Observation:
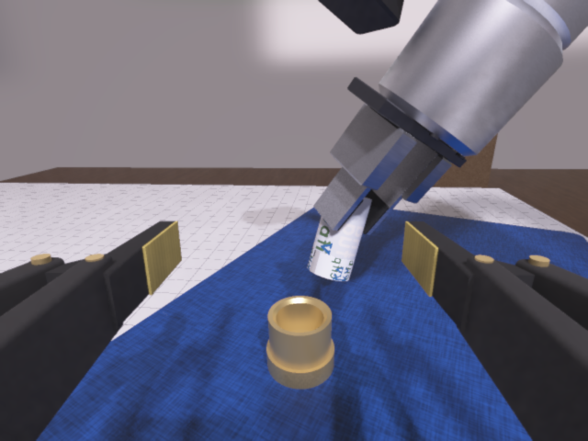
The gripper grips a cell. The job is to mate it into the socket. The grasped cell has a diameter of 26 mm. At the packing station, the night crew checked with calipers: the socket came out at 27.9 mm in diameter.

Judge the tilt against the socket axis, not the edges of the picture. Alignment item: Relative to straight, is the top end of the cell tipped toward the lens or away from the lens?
The top end is tipped 15° away from the lens.
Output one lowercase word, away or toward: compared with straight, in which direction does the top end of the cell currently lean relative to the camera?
away
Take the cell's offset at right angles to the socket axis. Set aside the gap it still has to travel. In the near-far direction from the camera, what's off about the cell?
It's too far from the camera.
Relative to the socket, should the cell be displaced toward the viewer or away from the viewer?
Toward the viewer
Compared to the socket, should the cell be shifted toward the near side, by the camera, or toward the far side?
Toward the near side, 16.4 mm.
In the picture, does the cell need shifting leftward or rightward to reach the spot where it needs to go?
It needs shifting leftward.
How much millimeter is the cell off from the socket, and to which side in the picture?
16.7 mm to the right
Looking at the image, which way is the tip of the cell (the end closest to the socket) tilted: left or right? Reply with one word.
left
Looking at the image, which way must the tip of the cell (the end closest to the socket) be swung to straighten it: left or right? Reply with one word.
right
